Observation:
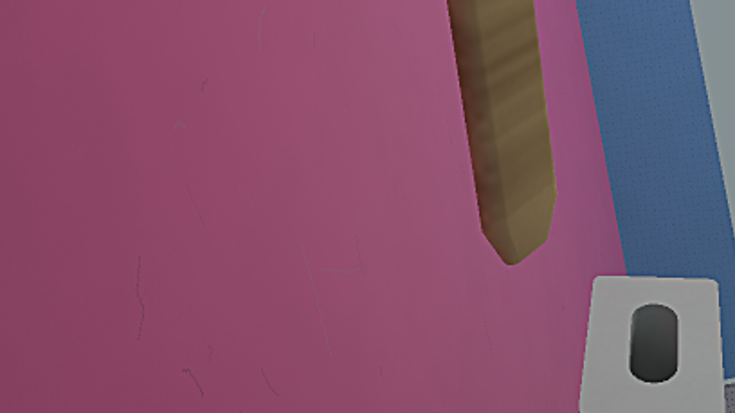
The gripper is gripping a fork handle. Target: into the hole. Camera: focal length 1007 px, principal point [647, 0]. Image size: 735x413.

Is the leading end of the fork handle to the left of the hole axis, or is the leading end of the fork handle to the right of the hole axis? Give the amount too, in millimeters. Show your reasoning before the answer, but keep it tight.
Leading end at [525, 249], hole at [653, 341]
Gap along the axis ≈ 9.4 mm
Pushed straight in, it lands at [528, 330]
Its miss has a component of 125.5 px to the left
Scale that way ≈ 10.6 px/mm
Offset = 125.5 / 10.6 = 11.8 mm
So: 11.8 mm left

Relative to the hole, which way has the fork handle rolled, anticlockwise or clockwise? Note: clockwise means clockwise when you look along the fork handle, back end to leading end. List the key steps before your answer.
Across its leading end, its midline runs from [518, 246] to [533, 251]
Matched to the hole, that would run from [516, 249] to [535, 248]
So it's rolled about 32° clockwise
So: Clockwise

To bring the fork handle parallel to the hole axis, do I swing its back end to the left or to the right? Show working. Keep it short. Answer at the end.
Leading end at [525, 249]
20 mm back along its center line: [497, 46]
If it were straight, that would be at [519, 52]
The difference has a component of 22.7 px to the left
At about 11.95 px/mm, that's 22.7 / 11.95 = 1.9 mm
Its back end leans asin(1.9 / 20) = 5° that way, so its leading end points to the right
So: Right

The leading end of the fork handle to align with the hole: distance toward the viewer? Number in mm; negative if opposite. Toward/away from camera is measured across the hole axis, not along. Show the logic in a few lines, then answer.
Leading end at [525, 249], hole at [653, 341]
Gap along the axis ≈ 9.4 mm
Pushed straight in, it lands at [528, 330]
Its miss has a component of 14.0 px away from the viewer
Scale that way ≈ 7.4 px/mm
Offset = 14.0 / 7.4 = 1.9 mm
So: 1.9

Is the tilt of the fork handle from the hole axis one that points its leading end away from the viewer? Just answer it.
No

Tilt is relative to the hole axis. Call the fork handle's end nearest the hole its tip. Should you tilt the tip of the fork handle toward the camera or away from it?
away

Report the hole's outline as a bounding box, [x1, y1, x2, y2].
[628, 304, 677, 382]

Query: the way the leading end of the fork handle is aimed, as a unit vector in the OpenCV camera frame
[0.08, 0.94, 0.33]

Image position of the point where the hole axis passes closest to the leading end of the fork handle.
[656, 259]
